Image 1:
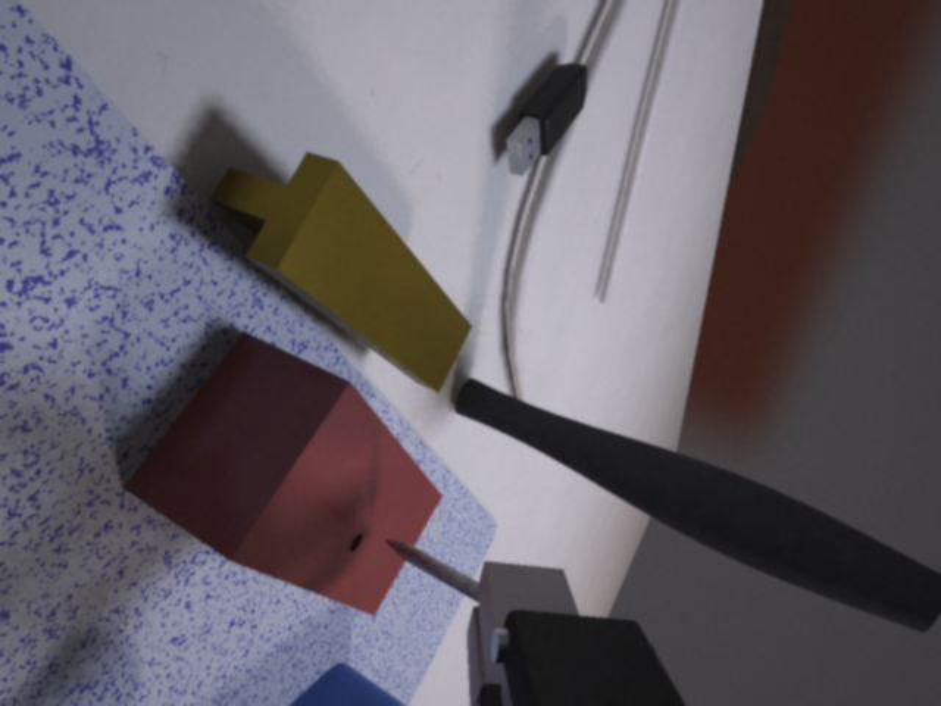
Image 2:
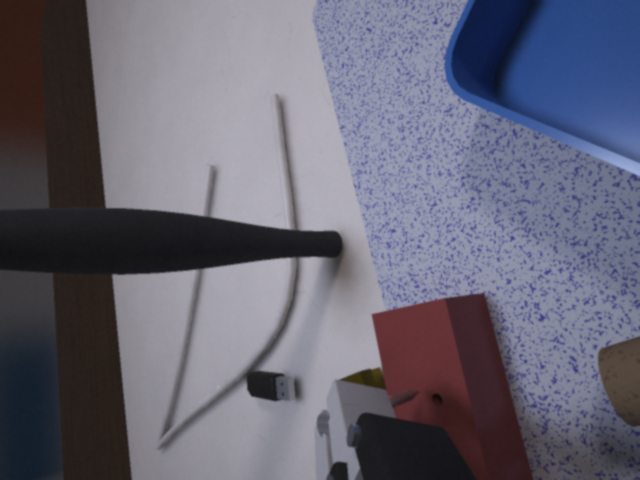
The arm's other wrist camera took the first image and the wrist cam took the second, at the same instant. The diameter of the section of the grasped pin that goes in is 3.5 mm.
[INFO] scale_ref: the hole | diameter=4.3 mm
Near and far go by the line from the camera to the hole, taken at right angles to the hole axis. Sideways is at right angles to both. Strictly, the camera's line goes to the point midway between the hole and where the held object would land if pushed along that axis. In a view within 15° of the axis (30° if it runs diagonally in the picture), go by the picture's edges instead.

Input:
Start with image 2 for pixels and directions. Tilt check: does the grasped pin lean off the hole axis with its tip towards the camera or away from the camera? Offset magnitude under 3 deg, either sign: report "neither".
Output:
neither
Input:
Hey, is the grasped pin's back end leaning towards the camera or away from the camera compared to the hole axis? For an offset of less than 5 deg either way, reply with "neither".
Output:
neither
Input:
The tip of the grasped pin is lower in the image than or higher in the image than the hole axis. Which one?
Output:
higher
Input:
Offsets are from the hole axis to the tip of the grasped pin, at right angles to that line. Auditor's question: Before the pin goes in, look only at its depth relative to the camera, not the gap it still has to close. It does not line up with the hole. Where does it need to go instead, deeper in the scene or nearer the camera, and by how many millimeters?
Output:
Nearer the camera, 2.7 mm
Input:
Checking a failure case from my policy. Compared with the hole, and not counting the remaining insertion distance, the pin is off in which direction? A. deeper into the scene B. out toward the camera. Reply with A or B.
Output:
A
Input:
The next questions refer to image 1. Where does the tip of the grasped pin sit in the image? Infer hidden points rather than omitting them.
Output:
(385, 539)
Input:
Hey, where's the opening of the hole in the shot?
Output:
(356, 542)
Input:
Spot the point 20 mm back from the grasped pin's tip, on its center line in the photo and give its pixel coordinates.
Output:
(463, 583)
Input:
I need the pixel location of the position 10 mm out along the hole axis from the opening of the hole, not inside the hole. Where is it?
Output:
(393, 565)
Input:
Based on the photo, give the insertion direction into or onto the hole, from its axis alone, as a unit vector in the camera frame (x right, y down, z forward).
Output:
[-0.85, -0.35, 0.39]
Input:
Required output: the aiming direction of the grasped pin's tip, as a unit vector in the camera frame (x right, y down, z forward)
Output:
[-0.85, -0.33, 0.40]
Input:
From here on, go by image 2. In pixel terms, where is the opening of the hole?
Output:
(437, 399)
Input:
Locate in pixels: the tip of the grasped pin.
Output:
(418, 391)
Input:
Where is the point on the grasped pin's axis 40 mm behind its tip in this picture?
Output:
(331, 424)
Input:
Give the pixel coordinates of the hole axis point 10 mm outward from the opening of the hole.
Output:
(419, 406)
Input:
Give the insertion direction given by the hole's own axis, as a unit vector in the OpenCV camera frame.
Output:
[0.76, 0.02, 0.65]
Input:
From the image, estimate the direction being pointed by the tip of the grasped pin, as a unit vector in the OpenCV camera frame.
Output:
[0.76, 0.00, 0.65]
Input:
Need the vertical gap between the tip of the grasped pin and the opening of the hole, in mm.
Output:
4.0 mm
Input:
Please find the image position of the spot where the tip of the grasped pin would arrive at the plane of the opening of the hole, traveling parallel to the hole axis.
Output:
(425, 389)
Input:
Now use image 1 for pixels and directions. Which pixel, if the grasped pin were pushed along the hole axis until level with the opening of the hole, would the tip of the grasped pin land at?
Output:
(371, 531)
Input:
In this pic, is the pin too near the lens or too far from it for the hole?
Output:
Too far
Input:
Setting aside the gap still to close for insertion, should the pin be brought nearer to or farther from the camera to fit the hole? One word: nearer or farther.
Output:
nearer
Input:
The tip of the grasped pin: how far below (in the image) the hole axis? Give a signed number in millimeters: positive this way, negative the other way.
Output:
-3.6
